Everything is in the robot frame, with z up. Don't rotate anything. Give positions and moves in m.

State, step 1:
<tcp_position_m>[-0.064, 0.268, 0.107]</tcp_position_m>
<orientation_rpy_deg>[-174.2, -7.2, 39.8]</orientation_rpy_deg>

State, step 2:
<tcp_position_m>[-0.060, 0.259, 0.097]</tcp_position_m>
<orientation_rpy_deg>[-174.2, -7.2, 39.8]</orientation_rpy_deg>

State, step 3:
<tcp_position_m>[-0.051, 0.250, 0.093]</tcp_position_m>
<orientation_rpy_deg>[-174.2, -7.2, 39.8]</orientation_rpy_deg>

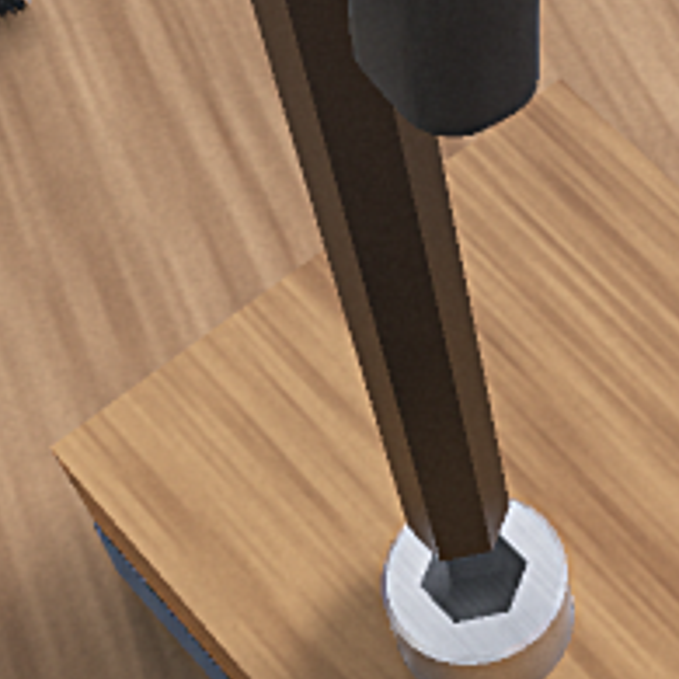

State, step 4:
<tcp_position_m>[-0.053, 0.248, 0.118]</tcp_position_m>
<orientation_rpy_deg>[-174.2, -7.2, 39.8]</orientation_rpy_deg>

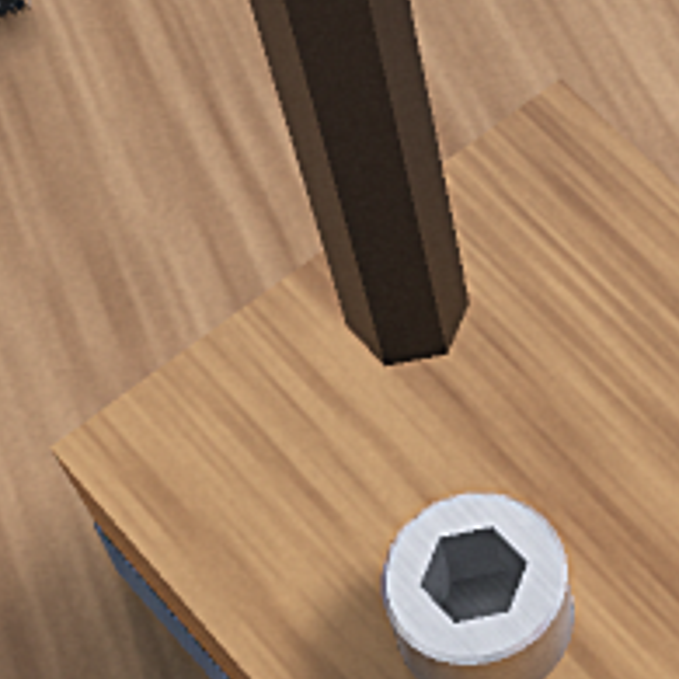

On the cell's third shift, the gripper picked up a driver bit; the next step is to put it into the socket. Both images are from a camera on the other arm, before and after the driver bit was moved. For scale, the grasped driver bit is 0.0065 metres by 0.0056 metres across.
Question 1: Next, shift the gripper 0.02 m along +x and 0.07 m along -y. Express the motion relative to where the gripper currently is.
[0.020, -0.070, 0.000]
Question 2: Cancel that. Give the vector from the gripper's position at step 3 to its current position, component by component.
[-0.002, -0.002, 0.025]
